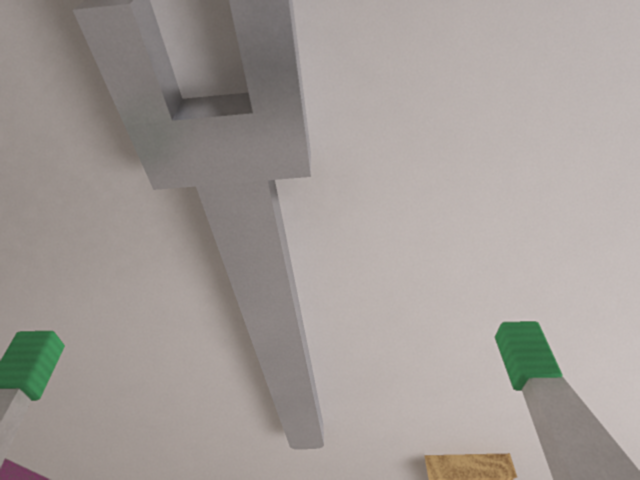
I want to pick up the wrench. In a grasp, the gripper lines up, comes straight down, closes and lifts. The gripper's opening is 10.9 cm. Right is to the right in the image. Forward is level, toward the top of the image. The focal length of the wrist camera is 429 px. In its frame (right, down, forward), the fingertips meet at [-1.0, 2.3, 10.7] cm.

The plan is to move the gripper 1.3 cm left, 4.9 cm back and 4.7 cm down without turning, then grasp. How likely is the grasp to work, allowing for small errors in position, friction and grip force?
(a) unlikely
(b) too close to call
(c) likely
b
